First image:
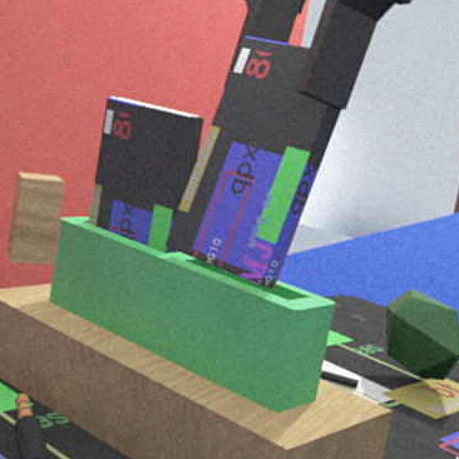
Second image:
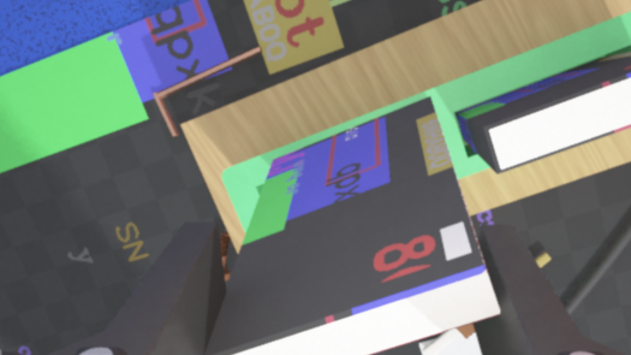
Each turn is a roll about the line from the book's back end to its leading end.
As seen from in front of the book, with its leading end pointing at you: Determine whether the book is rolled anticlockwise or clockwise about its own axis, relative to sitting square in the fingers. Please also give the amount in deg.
22.8 deg clockwise

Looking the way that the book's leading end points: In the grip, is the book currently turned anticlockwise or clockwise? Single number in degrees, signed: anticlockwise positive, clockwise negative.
22.8

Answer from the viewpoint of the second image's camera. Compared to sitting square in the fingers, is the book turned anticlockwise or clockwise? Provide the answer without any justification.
anticlockwise

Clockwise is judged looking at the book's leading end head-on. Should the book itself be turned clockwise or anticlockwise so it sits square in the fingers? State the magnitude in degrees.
22.8 deg anticlockwise
